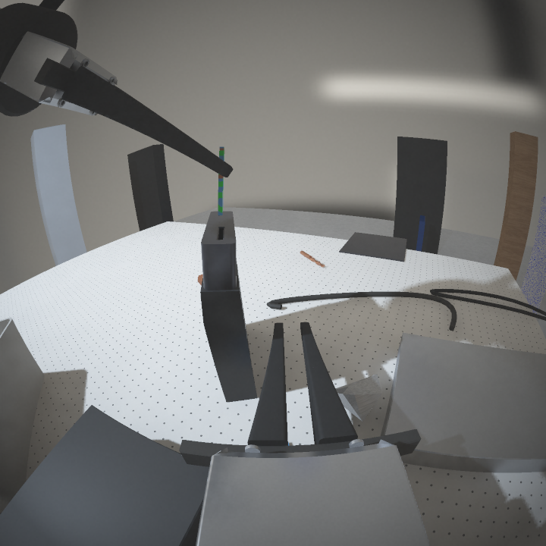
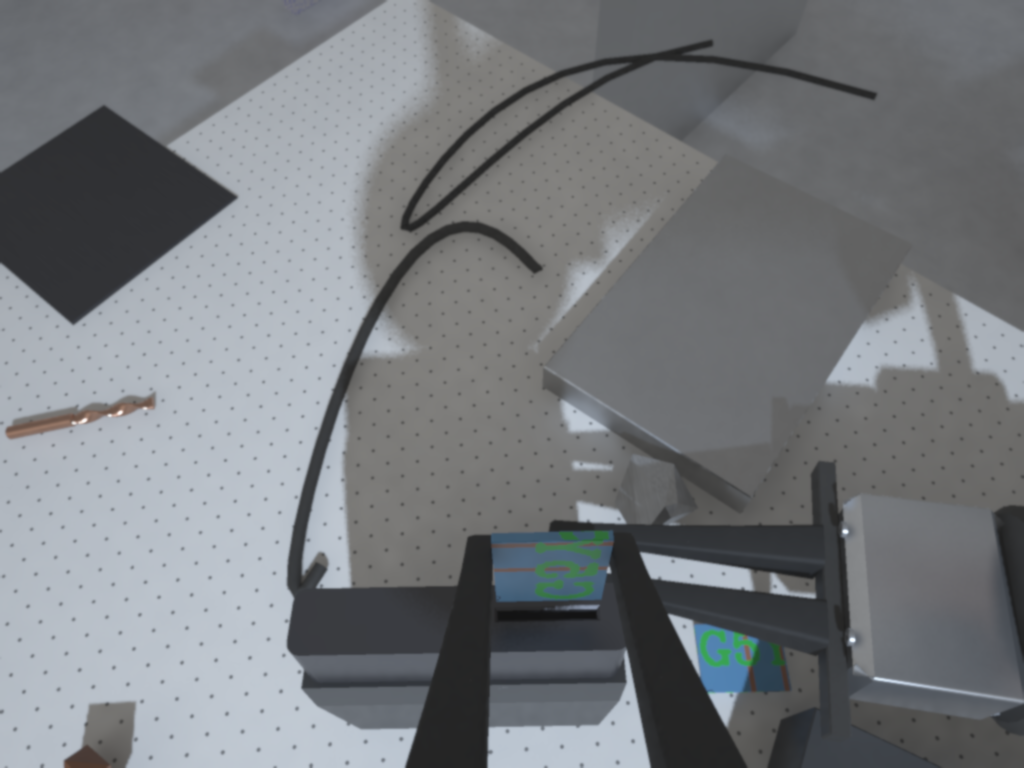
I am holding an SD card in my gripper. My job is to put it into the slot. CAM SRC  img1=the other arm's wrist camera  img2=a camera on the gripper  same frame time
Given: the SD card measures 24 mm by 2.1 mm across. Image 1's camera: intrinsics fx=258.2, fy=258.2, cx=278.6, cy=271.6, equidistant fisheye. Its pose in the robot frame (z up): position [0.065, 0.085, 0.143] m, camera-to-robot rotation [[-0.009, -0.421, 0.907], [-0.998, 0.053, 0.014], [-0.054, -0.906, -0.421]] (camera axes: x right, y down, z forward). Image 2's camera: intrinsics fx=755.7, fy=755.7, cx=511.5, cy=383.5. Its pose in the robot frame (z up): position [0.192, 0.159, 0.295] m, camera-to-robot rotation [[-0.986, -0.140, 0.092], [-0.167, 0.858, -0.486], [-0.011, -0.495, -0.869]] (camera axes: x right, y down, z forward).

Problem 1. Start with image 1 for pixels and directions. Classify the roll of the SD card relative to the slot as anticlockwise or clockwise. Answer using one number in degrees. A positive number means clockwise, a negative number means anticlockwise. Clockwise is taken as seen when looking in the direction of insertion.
0

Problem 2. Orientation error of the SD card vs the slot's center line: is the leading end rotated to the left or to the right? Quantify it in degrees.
0 degrees

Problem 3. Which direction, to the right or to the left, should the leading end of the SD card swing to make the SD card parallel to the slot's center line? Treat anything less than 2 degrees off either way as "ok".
ok
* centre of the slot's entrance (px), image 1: (220, 232)
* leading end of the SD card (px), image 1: (220, 211)
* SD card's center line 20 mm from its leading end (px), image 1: (221, 172)
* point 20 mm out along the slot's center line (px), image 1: (220, 194)
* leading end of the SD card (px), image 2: (548, 596)
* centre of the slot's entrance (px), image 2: (547, 613)
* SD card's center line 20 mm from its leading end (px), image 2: (550, 561)
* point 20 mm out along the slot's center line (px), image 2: (549, 582)
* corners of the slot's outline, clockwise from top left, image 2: (497, 609), (596, 607), (597, 617), (497, 619)
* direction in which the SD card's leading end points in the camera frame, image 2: [0.02, 0.60, 0.80]
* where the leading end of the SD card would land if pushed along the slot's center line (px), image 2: (547, 613)
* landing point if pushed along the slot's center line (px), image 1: (220, 232)
